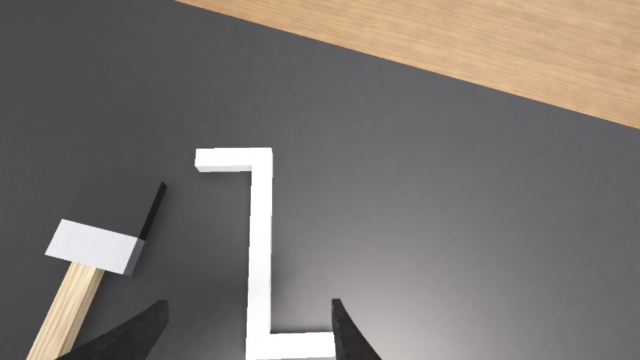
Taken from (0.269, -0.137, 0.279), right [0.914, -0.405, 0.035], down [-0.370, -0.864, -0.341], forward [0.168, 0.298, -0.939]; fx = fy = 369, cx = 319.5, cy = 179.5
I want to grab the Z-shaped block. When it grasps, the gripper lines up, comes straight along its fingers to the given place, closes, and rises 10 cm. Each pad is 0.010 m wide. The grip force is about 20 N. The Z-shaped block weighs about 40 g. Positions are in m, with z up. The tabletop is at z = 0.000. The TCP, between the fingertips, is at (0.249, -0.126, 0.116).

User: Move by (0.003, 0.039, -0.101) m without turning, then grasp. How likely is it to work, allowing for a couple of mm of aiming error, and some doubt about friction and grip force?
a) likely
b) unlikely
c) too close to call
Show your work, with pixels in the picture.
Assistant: Open fingertips: (207, 256) and (303, 255)
Their height above the table: 0.016 m
Way in: clear.
Between the pads: nothing. They close 0.001 m short of it.
Answer: b
